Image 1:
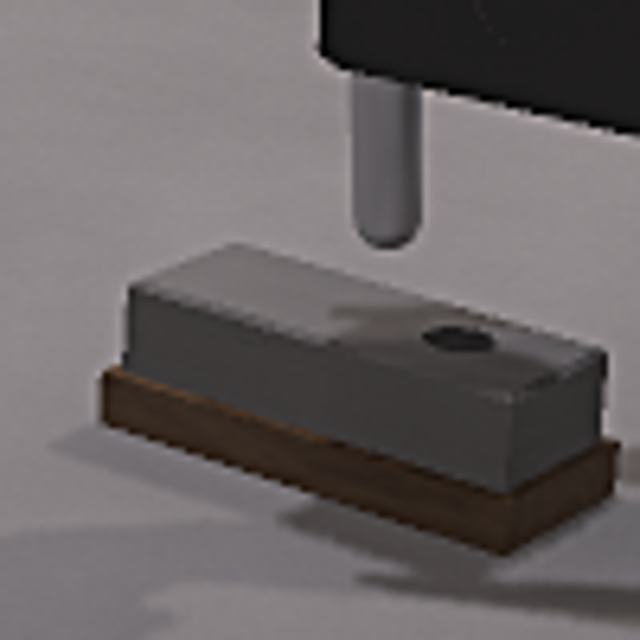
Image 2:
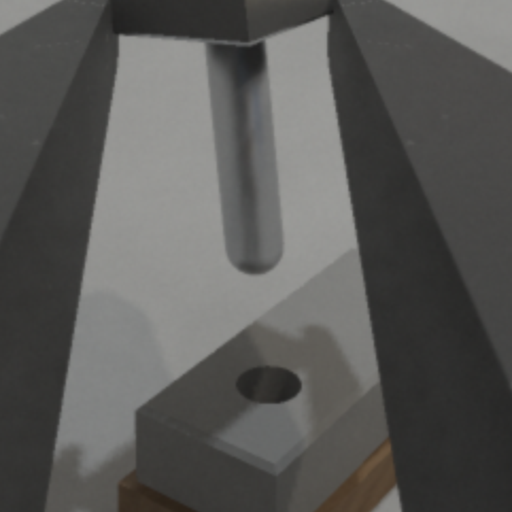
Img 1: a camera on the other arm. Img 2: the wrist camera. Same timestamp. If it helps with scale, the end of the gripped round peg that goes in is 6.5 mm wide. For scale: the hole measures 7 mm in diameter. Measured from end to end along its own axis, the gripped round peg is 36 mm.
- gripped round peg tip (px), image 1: (388,246)
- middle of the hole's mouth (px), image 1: (460,340)
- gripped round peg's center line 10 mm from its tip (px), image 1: (386,146)
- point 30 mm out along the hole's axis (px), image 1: (490,28)
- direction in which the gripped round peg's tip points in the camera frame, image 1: [0.03, 0.90, 0.43]
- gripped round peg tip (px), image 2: (257,272)
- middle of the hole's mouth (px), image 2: (269,384)
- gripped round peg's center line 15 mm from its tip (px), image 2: (244,141)
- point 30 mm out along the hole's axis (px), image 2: (272,122)
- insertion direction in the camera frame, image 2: [0.00, 0.95, 0.32]
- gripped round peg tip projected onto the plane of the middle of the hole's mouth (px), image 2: (256,345)
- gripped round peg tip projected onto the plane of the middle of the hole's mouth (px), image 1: (380,339)

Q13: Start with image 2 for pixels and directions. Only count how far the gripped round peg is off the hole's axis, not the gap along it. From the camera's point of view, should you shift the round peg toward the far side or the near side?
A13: The near side

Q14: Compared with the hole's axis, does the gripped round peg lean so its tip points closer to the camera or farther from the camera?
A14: closer

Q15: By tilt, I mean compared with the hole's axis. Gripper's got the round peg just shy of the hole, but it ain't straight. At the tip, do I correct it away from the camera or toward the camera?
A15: Away

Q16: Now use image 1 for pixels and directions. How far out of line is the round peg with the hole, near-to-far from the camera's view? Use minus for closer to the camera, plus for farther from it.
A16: -2 mm

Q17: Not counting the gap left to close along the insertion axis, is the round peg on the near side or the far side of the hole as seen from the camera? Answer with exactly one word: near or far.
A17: near

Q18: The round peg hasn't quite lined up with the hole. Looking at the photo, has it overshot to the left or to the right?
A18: It has overshot to the left.

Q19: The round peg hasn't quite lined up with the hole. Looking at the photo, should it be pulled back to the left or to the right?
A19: It should be pulled back to the right.
